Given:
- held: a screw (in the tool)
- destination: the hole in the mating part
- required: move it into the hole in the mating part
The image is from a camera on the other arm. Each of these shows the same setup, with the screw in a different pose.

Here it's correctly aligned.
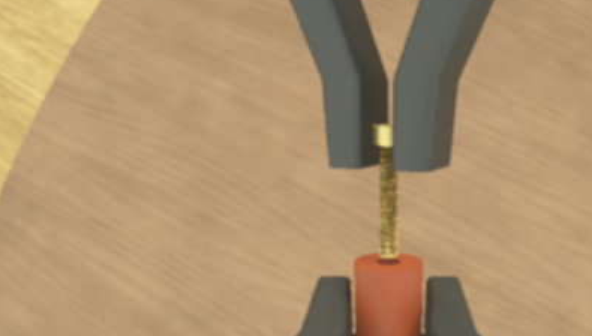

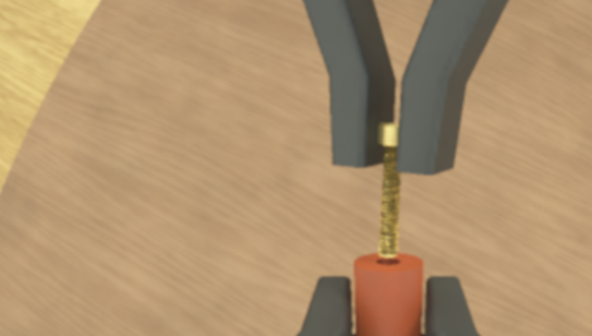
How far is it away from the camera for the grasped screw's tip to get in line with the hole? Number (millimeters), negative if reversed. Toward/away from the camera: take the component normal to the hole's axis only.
+0.2
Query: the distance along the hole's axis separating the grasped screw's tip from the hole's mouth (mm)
1.9 mm

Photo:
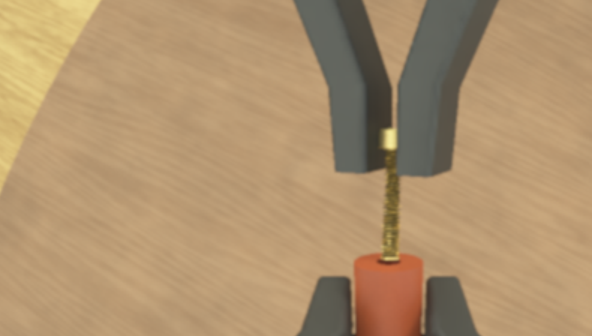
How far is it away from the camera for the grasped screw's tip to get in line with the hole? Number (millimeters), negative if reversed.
-1.3
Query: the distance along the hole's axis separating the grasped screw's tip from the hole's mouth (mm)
0.4 mm

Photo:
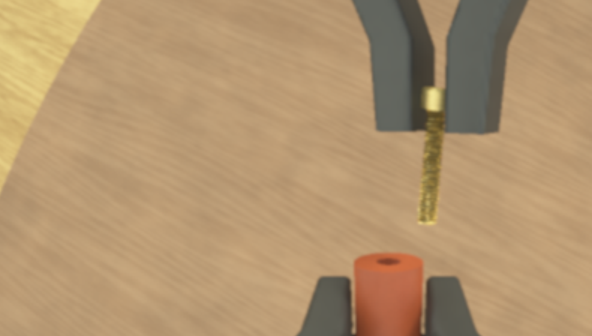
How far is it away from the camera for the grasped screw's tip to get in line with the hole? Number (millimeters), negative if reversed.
+1.3
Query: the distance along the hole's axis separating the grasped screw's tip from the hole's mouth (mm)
10.8 mm

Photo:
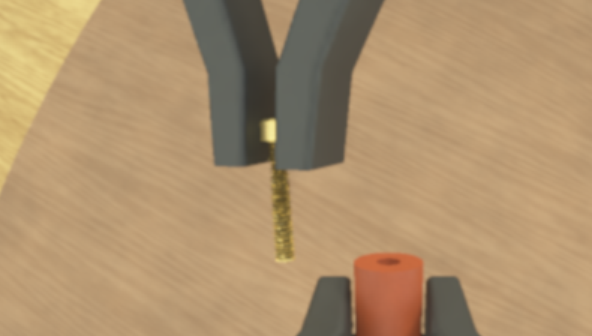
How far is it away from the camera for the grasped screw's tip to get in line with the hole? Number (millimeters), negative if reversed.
+8.7
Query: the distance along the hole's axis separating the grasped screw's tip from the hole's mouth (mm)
3.6 mm

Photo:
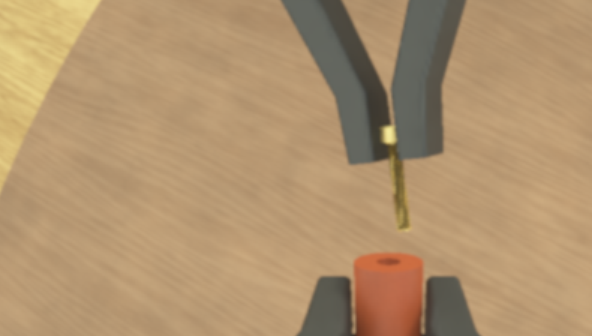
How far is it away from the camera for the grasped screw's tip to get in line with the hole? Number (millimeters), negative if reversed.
-34.5
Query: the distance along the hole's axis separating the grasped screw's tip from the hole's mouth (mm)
0.4 mm

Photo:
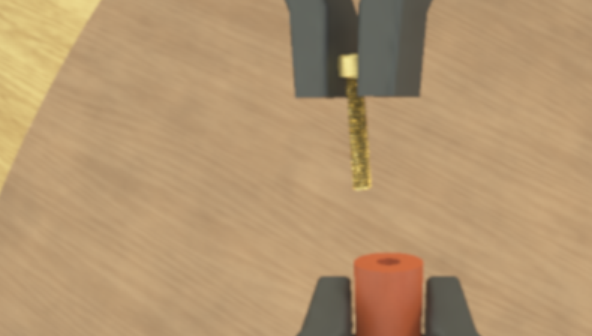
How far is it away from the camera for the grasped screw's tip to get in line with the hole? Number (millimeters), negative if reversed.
-1.8
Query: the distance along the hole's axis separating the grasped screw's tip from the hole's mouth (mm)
18.9 mm

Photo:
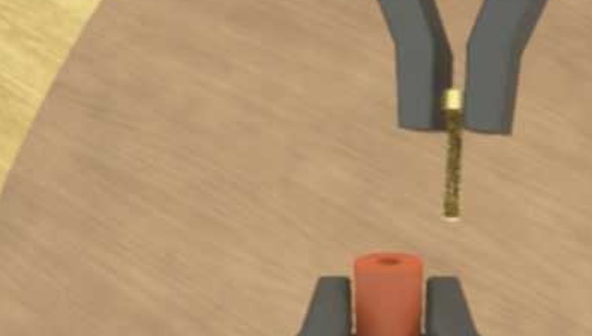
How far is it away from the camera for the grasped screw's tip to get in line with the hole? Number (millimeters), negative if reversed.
-4.0
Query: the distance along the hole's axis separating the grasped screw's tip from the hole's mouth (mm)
10.5 mm
